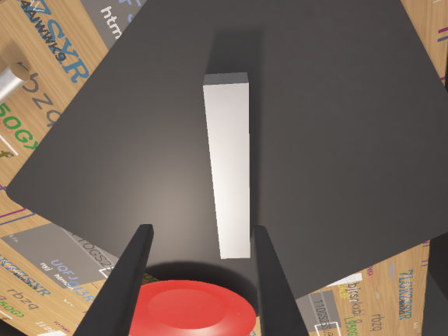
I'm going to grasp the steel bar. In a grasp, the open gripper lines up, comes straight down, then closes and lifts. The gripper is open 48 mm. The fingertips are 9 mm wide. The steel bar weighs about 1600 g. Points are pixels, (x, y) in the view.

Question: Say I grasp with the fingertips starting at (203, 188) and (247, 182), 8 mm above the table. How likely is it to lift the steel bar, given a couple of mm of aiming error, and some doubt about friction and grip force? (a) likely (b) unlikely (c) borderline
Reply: c
